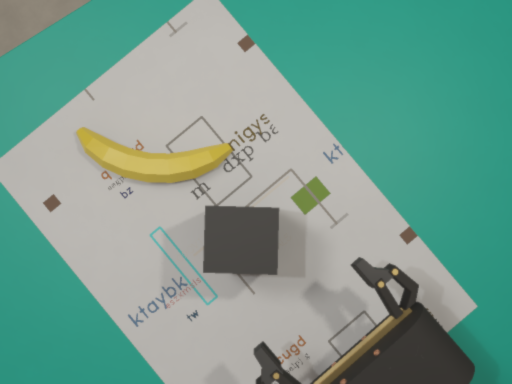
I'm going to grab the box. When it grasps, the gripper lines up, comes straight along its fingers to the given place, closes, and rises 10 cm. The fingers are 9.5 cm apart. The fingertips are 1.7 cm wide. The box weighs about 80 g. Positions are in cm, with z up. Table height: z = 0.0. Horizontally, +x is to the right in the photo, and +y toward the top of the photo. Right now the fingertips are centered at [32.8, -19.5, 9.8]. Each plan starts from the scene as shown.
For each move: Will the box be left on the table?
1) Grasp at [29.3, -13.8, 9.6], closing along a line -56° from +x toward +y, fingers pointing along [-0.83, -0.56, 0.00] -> Yes.
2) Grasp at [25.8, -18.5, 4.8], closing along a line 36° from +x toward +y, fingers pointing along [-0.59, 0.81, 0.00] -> Yes.
